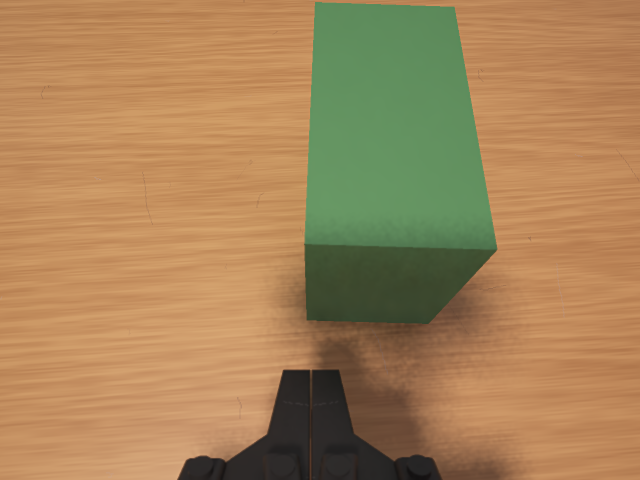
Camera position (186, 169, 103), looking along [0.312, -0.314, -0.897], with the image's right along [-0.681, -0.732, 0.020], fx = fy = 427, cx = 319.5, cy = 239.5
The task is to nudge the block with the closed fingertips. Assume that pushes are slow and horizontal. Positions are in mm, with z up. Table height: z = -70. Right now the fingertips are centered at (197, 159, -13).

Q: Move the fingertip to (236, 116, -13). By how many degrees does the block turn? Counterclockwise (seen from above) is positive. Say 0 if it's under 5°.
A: -7

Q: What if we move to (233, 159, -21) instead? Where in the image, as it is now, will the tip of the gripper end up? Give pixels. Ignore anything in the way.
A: (230, 296)

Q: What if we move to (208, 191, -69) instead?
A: (223, 447)

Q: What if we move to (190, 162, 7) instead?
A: (322, 408)

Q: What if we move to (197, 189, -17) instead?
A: (220, 473)

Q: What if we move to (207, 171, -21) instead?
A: (254, 393)

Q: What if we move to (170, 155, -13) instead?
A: (397, 457)
